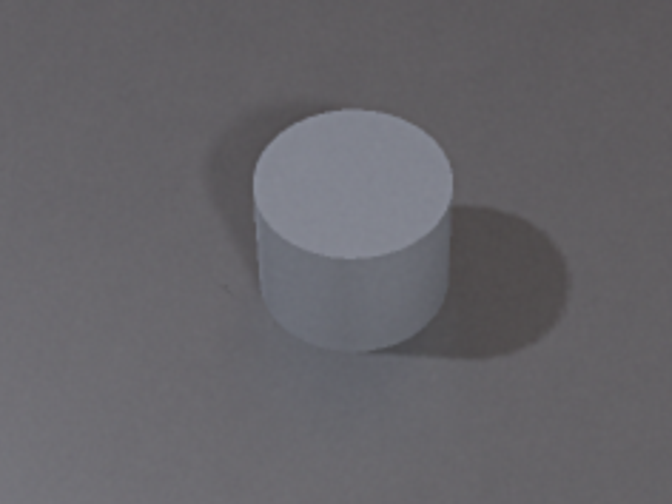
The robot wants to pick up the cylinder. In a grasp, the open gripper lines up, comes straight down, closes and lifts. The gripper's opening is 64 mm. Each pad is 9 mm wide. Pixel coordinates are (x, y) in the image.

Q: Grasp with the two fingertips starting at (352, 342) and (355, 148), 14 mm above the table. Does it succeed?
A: Yes.
